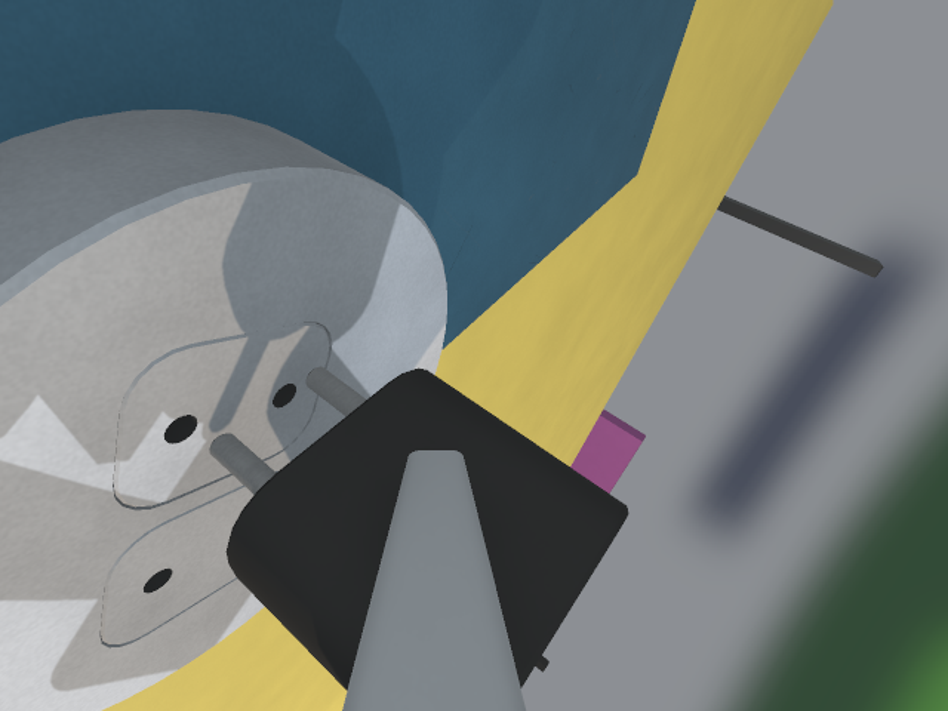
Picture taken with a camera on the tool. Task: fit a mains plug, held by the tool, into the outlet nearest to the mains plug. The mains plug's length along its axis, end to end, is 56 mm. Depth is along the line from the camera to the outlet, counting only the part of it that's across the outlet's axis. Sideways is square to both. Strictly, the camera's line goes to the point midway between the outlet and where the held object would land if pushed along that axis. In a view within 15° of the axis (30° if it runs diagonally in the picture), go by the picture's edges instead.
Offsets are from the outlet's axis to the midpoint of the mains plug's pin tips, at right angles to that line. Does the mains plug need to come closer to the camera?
Yes.
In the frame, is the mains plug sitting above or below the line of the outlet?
Above
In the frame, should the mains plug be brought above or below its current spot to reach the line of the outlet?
Below
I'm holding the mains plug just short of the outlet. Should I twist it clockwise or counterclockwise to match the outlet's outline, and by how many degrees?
Clockwise, 25 degrees.
